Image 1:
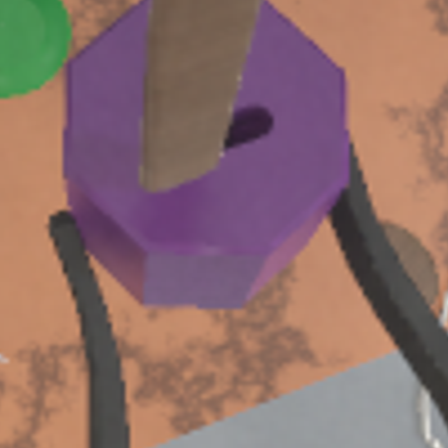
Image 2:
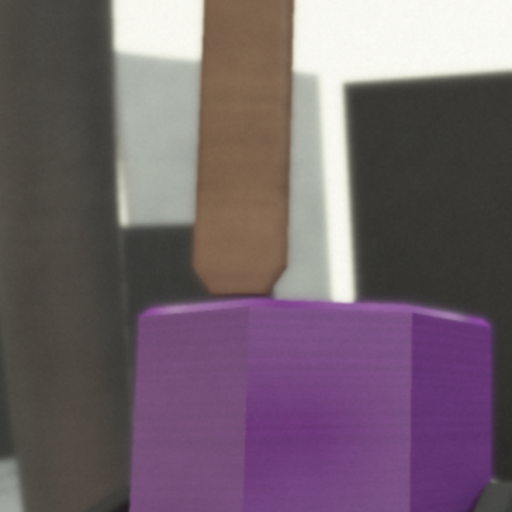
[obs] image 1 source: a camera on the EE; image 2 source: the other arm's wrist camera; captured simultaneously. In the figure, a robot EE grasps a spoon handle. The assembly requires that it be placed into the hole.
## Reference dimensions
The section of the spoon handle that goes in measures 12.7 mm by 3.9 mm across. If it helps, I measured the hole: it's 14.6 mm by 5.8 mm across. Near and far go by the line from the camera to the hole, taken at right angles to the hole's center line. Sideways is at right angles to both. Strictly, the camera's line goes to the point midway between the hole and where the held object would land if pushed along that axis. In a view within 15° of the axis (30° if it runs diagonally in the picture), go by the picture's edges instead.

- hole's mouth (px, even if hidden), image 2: (333, 318)
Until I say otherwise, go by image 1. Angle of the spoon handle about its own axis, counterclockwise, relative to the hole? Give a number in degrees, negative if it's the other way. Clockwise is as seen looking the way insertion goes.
+1
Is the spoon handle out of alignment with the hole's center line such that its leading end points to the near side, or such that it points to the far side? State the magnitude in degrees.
0 degrees
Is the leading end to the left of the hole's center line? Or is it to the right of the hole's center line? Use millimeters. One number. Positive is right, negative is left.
-6.2
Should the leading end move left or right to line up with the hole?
right
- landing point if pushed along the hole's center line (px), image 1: (177, 182)
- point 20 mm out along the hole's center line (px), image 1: (242, 82)
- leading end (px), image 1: (178, 177)
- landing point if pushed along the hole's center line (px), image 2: (239, 314)
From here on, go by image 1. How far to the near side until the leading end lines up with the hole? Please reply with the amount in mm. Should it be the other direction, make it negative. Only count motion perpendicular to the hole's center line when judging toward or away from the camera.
-10.5
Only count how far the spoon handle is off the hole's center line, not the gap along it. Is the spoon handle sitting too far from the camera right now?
No
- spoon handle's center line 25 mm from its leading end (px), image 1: (187, 119)
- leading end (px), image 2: (239, 294)
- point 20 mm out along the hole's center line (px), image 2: (336, 183)
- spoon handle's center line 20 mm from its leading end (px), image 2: (244, 154)
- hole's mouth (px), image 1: (229, 130)
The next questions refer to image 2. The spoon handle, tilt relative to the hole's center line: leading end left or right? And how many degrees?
0 degrees
